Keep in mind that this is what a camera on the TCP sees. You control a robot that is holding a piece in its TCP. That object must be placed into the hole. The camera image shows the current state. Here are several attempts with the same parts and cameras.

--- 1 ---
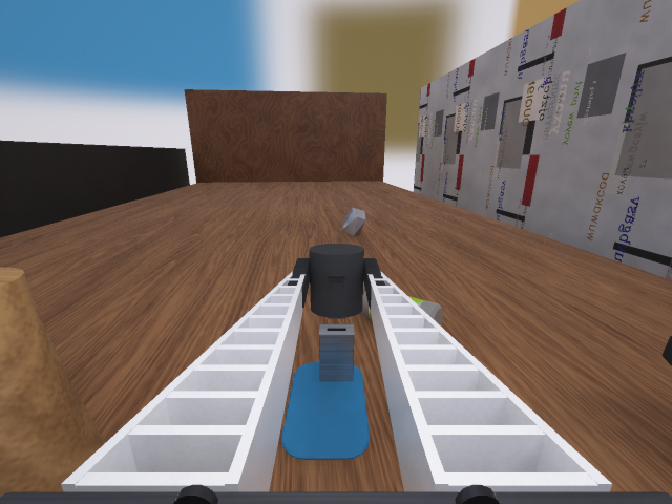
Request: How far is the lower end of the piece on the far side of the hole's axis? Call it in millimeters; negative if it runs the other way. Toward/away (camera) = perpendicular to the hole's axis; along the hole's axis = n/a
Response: 0.0
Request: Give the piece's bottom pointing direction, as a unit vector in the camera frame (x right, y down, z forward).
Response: [0.00, 0.95, 0.30]

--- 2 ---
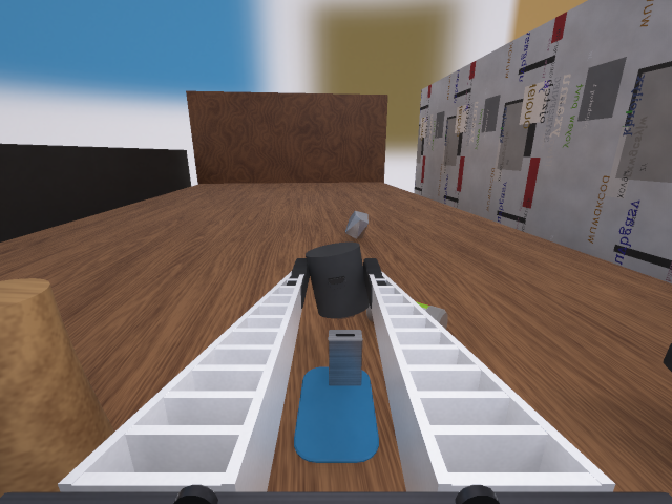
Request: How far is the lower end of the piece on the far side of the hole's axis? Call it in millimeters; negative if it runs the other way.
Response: -2.4
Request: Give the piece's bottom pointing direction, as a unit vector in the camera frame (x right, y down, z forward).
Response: [0.18, 0.93, 0.31]

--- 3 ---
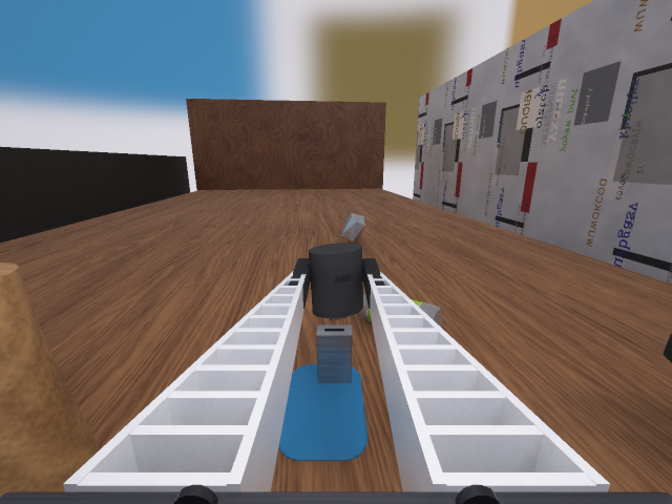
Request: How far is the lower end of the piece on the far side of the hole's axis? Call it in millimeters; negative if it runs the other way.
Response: 0.6
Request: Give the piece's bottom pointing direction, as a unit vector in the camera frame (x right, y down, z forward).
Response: [0.04, 0.96, 0.27]

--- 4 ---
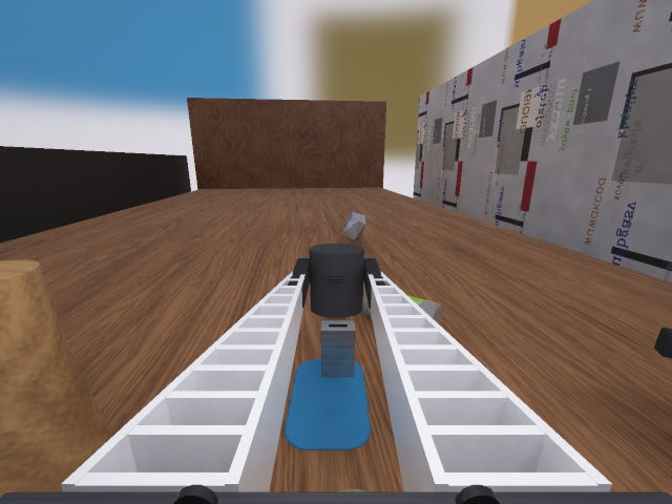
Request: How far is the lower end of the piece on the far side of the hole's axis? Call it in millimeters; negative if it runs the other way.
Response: -4.7
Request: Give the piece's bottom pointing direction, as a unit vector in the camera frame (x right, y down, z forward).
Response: [0.00, 0.96, 0.28]

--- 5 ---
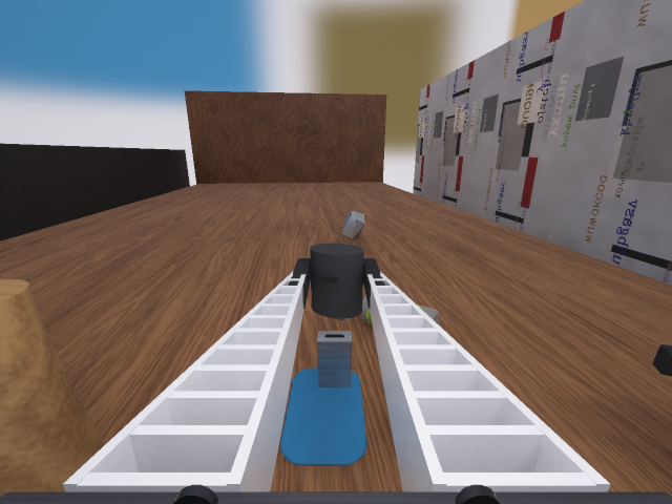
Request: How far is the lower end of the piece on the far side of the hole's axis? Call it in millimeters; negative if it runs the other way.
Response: -1.3
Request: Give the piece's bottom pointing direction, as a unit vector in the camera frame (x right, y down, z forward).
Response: [0.00, 0.95, 0.30]

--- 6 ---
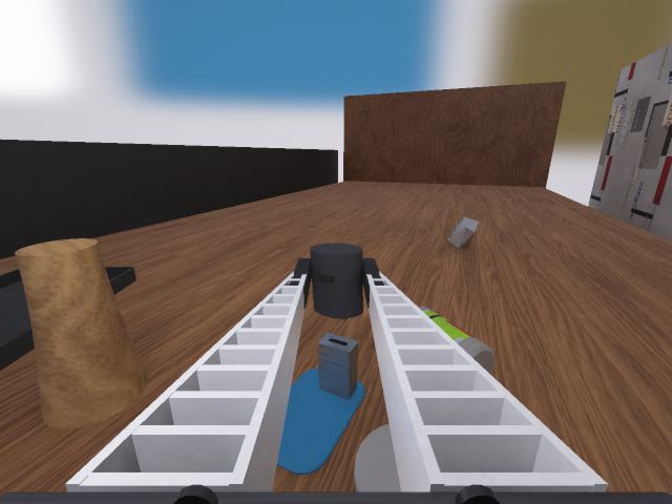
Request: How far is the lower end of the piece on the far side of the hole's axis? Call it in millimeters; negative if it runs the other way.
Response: 5.7
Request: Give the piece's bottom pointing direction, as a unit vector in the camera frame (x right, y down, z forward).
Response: [0.03, 0.96, 0.28]

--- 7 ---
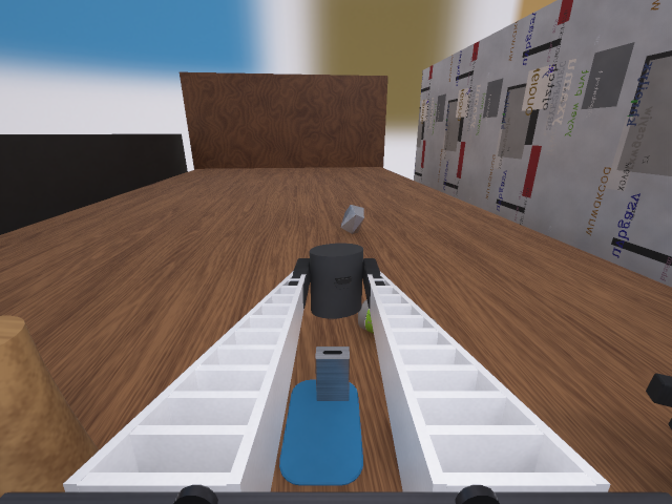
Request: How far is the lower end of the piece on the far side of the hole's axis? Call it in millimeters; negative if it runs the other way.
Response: 1.9
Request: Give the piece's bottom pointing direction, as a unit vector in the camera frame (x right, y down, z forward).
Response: [0.00, 0.94, 0.33]

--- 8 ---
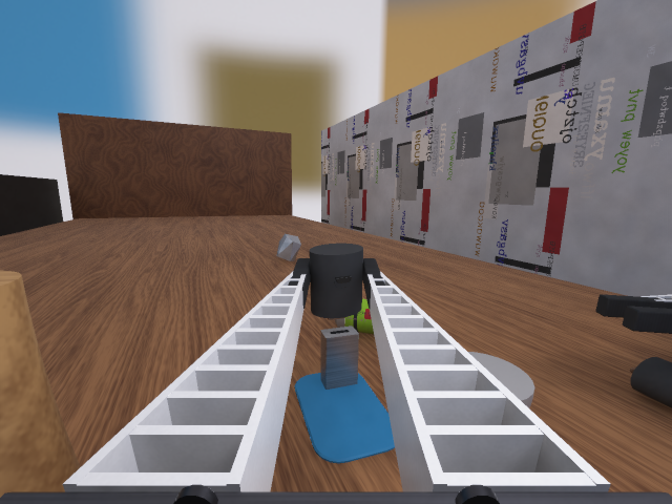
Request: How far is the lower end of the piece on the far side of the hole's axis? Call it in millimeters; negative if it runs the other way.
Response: -0.5
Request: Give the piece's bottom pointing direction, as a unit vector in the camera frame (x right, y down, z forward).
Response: [0.00, 0.95, 0.30]
